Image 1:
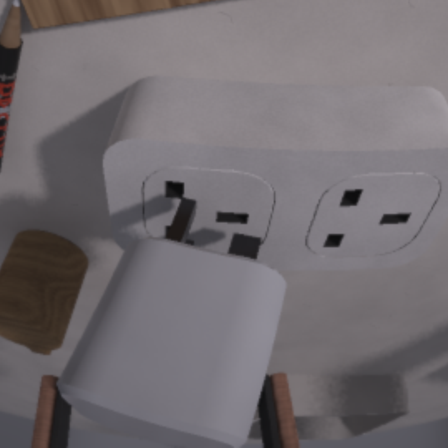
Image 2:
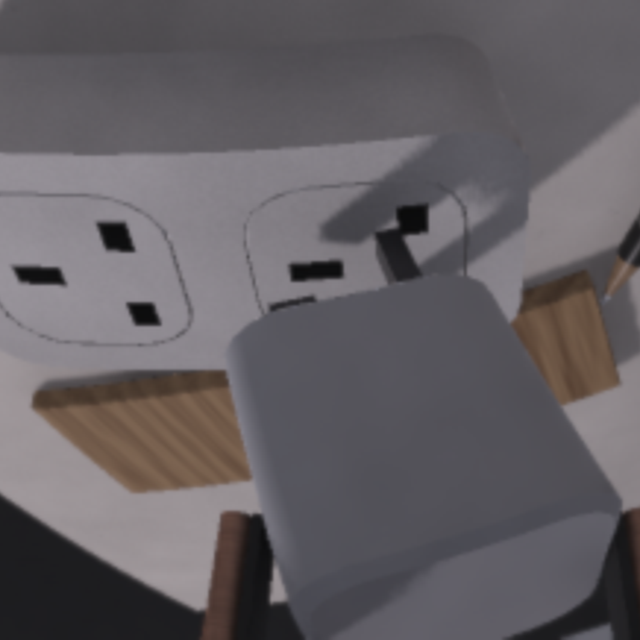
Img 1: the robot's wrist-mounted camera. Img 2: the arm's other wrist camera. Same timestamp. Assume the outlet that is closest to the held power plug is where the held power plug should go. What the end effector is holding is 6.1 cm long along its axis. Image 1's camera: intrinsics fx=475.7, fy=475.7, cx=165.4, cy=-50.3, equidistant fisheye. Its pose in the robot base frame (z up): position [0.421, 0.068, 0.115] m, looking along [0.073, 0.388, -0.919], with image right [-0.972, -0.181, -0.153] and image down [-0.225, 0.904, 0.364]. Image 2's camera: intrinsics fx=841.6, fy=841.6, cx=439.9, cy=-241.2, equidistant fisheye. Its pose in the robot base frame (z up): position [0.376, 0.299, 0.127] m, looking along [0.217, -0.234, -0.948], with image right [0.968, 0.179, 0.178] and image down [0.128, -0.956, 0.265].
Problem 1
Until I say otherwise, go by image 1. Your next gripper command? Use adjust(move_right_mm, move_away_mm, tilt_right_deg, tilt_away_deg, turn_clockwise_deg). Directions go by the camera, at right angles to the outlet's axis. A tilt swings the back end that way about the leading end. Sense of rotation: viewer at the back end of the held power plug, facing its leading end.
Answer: adjust(-4.7, 0.3, 10, -3, 0)
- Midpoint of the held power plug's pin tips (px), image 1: (221, 232)
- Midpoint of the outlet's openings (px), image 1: (206, 216)
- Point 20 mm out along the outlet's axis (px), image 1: (199, 272)
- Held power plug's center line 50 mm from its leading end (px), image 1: (164, 393)
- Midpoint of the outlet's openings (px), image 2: (359, 267)
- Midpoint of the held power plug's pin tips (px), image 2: (335, 296)
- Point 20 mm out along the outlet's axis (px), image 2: (374, 357)
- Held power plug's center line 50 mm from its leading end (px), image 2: (438, 543)
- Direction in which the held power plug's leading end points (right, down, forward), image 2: [-0.34, -0.20, 0.92]
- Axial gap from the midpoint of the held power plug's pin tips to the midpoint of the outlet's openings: 5.9 mm
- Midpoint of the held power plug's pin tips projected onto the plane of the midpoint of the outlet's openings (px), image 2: (332, 270)
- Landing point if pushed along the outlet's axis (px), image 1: (222, 216)

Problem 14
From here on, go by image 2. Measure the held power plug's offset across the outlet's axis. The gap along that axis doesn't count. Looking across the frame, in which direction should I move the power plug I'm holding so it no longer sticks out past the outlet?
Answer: To the right.

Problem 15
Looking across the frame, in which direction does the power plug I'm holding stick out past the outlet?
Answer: To the left.
